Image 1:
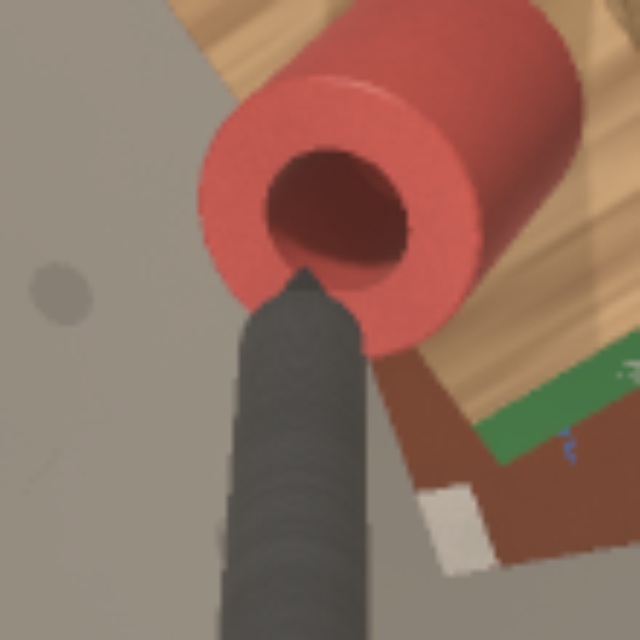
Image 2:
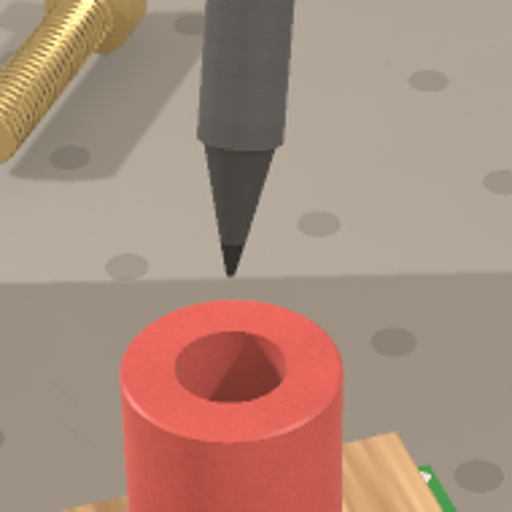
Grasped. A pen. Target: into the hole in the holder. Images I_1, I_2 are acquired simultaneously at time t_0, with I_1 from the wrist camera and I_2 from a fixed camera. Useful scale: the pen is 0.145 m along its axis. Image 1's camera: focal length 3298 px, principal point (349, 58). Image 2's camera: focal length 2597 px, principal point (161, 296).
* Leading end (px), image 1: (304, 271)
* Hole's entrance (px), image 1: (336, 220)
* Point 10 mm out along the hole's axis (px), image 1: (296, 262)
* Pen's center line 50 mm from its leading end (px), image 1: (296, 536)
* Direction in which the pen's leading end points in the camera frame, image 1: [0.00, -0.31, 0.95]
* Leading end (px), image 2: (230, 275)
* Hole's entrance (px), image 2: (230, 366)
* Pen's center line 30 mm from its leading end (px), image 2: (248, 22)
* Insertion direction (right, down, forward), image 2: [0.04, 0.79, 0.61]
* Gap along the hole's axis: 12 mm
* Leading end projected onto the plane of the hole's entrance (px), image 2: (232, 358)
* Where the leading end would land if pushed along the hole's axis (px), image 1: (353, 219)
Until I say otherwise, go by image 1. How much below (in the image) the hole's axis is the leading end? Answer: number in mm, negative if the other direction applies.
0
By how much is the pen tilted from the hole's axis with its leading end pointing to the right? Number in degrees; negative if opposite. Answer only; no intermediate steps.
-19.6
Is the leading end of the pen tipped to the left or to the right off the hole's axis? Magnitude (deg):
Left, 19.6°
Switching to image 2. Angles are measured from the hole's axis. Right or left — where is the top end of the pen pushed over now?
It is pushed over to the right.
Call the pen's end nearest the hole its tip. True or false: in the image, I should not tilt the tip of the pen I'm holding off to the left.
True
